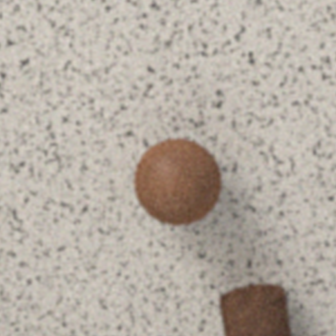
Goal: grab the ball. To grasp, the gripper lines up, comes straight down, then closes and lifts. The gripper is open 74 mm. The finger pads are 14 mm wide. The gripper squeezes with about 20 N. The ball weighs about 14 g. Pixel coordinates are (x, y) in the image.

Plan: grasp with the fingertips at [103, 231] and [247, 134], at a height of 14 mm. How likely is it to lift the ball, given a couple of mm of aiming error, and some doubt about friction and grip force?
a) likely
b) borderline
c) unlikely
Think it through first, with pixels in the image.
Way in: clear.
The fingers overlap it by 22 mm from their tips.
Width at the pads: 35 mm
Once gripped, the pads press on it head-on.
Weight: about 14 g
Center of mass: [178, 182], 0 mm horizontally from the middle of where it's gripped
The pads can hold that.
Answer: a
